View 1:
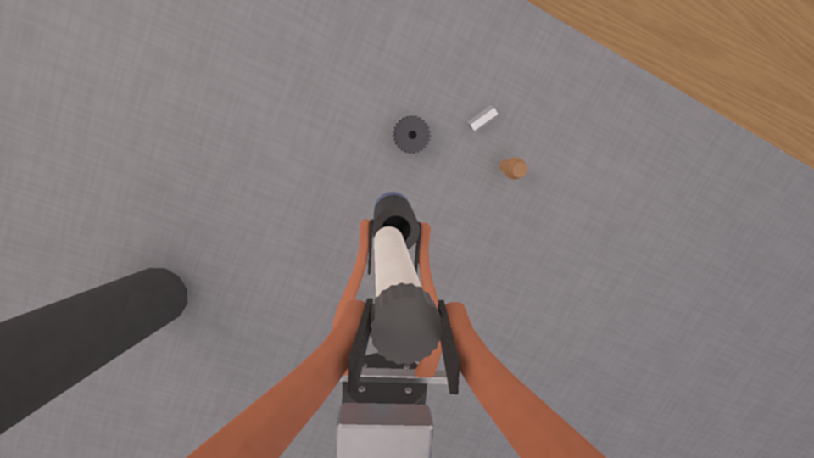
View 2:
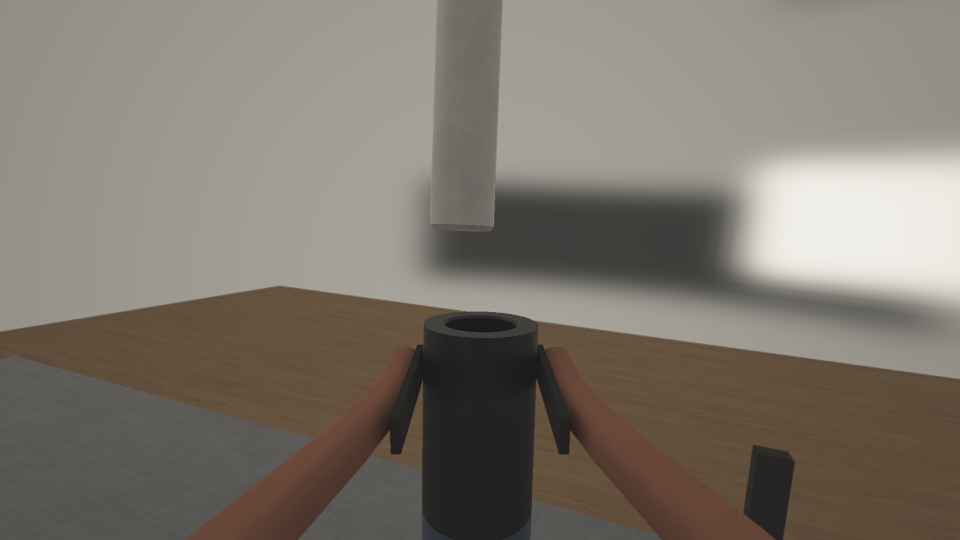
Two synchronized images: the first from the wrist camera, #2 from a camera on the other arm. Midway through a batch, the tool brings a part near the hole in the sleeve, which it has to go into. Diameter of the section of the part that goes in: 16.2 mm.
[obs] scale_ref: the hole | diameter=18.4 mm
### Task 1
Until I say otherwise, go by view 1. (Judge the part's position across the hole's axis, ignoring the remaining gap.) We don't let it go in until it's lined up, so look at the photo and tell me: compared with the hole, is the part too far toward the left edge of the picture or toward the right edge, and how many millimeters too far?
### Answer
Toward the left edge, 5.4 mm

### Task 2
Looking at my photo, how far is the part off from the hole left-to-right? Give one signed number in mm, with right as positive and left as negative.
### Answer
-5.4 mm

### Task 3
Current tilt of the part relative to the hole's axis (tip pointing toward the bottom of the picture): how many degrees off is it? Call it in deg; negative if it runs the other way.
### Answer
3

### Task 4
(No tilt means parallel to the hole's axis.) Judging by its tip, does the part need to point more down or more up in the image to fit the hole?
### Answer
up

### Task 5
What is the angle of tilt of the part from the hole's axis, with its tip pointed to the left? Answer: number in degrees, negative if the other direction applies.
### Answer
1

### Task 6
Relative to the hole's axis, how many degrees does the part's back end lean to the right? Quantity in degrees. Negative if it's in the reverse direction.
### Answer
1

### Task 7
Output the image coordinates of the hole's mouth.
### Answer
[396, 230]

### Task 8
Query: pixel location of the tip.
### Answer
[388, 240]

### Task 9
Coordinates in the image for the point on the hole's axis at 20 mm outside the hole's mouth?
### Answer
[397, 239]

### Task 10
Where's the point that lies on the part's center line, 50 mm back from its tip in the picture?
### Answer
[393, 266]

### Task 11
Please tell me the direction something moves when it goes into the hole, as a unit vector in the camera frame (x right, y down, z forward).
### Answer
[-0.07, -0.25, 0.97]

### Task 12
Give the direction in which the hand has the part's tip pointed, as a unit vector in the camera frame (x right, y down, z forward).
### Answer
[-0.09, -0.20, 0.98]

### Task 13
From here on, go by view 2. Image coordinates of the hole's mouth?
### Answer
[480, 322]

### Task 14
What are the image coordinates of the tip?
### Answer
[461, 229]

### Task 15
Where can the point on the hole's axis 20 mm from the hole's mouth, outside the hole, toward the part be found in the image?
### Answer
[482, 246]

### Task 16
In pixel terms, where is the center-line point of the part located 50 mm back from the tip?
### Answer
[468, 27]

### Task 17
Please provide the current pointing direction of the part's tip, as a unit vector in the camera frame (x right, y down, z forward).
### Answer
[-0.04, 1.00, 0.05]

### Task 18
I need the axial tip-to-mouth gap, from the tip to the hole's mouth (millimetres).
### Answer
24.0 mm

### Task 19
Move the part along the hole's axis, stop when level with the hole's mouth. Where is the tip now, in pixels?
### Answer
[460, 322]

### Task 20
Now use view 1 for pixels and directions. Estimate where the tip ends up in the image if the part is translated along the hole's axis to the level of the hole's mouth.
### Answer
[387, 229]

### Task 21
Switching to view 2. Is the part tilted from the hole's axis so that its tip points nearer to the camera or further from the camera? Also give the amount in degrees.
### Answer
nearer, 3 deg
